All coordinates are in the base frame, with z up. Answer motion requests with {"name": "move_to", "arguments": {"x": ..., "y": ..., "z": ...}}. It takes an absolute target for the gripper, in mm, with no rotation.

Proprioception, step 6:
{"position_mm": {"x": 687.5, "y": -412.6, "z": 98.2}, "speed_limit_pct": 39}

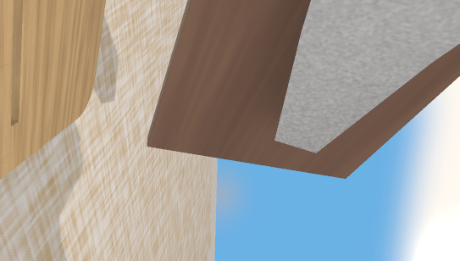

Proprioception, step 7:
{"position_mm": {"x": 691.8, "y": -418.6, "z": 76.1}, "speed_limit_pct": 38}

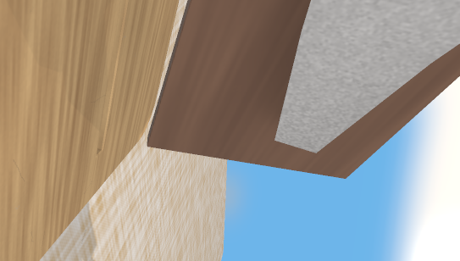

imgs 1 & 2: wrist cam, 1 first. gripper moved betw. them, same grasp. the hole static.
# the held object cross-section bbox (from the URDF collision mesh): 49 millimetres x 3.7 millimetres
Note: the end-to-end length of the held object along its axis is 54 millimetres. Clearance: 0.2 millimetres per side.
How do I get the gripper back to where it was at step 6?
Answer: {"name": "move_to", "arguments": {"x": 687.5, "y": -412.6, "z": 98.2}}
